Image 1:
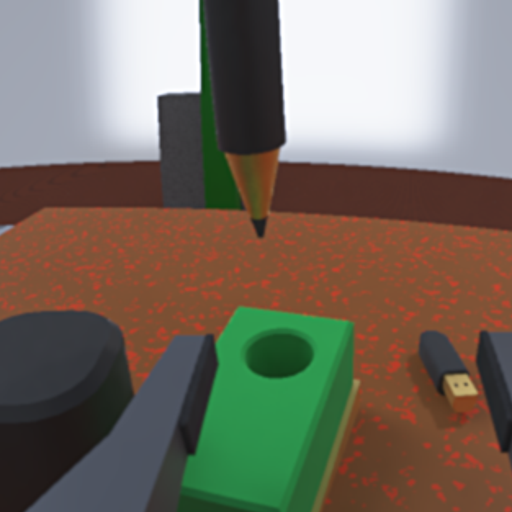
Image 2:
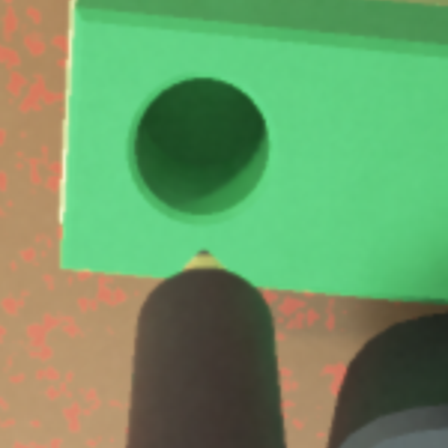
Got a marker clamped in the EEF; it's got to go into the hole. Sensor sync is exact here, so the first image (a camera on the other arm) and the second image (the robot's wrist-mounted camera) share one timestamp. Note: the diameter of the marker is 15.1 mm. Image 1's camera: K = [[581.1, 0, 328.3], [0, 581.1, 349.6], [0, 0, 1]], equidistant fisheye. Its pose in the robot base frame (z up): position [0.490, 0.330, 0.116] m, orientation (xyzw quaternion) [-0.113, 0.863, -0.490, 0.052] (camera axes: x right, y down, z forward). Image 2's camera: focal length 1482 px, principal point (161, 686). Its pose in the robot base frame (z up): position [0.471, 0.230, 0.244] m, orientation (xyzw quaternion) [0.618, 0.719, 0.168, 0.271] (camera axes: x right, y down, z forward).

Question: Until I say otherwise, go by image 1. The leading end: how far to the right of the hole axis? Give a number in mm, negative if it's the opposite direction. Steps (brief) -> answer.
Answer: Leading end at (260, 236), hole at (278, 352)
Gap along the axis ≈ 35.6 mm
Pushed straight in, it lands at (272, 351)
Its miss has a component of 6.3 px to the left
Scale that way ≈ 3.68 px/mm
Offset = 6.3 / 3.68 = 1.7 mm
Answer: -1.7
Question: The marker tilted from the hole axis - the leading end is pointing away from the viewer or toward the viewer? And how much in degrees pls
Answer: 0 degrees
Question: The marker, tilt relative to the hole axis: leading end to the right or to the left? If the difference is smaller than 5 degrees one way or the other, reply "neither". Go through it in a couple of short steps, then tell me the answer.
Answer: Leading end at (260, 236)
50 mm back along its center line: (243, 23)
If it were straight, that would be at (243, 23)
The difference has a component of 0.1 px to the left
At about 5.02 px/mm, that's 0.1 / 5.02 = 0.0 mm
Its tail end leans asin(0.0 / 50) = 0° that way
Answer: neither
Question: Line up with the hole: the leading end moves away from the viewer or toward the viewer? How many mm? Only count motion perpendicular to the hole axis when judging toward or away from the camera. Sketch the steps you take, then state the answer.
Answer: Image 1: leading end at (260, 236), hole at (278, 352)
Image 2: leading end at (204, 255), hole at (202, 150)
Let g be the gap along the axis, d the offset away from image 1's camera, and s the offset to the right in image 1
s ≈ -1.7 mm
In image 1 it looks 27.4 mm out along the axis: 0.77 g + 0.64 d = 27.4
In image 2 it looks 0.1 mm across the axis (right is positive): -0.96 d - 0.26 s = 0.1
Solving: g = 35.3 mm, d = 0.4 mm
Answer: Toward, 0.4 mm
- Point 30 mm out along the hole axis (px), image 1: (269, 257)
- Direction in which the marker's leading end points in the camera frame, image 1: [0.02, 0.76, 0.64]
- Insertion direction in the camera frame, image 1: [0.02, 0.76, 0.64]
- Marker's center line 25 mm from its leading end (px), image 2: (205, 339)
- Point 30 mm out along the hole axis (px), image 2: (202, 224)
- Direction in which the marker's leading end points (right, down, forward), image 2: [0.02, -0.60, 0.80]
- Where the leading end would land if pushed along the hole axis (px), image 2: (203, 163)
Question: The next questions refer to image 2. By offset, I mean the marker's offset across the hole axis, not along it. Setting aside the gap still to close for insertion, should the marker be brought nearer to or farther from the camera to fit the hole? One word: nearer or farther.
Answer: nearer
